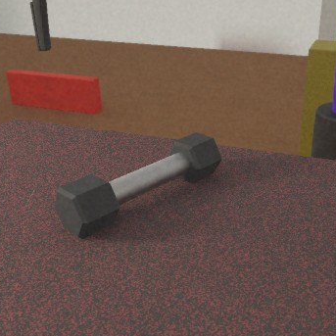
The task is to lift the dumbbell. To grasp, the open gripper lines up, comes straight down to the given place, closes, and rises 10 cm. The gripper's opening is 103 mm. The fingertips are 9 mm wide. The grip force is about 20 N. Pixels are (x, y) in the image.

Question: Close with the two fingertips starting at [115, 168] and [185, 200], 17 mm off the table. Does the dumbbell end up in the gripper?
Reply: Yes.
